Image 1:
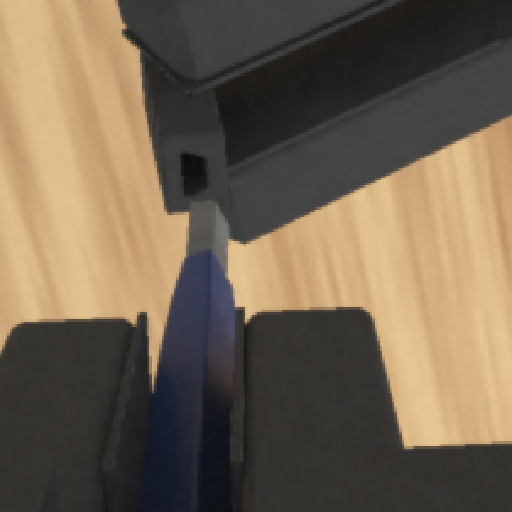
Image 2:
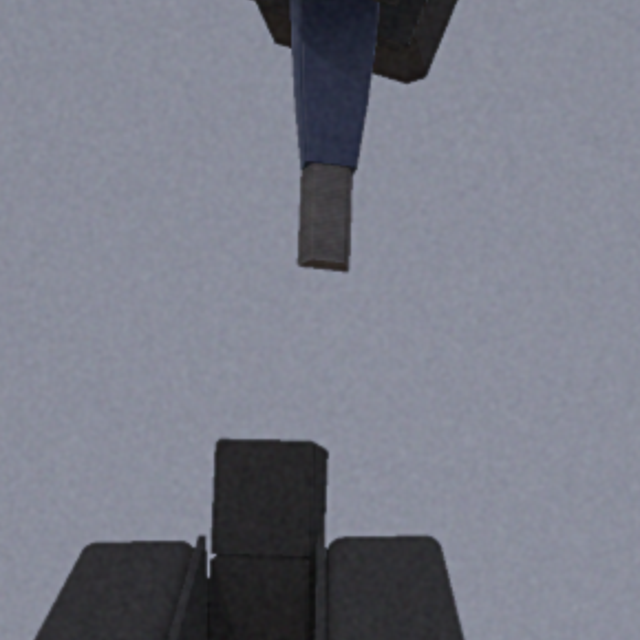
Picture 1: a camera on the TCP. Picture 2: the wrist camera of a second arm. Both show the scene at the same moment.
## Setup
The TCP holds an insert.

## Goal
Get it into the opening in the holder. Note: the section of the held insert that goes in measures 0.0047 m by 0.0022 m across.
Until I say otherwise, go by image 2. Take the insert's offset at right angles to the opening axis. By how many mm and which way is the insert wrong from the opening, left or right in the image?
4.0 mm right

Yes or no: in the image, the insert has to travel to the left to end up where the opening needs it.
Yes

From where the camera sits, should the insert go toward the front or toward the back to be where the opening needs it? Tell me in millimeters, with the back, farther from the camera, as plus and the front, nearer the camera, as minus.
+0.8 mm

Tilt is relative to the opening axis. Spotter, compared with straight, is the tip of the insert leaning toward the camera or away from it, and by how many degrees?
Toward the camera, 9°
